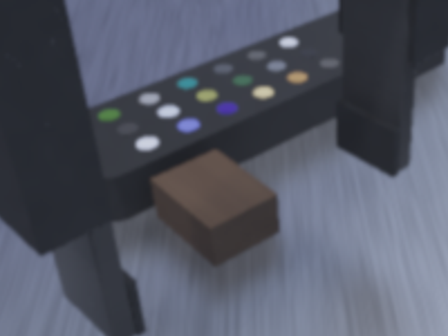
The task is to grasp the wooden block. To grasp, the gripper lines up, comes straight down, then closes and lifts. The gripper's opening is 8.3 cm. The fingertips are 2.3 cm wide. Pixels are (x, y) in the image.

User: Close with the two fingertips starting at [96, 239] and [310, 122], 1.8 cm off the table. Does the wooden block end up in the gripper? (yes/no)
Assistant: no
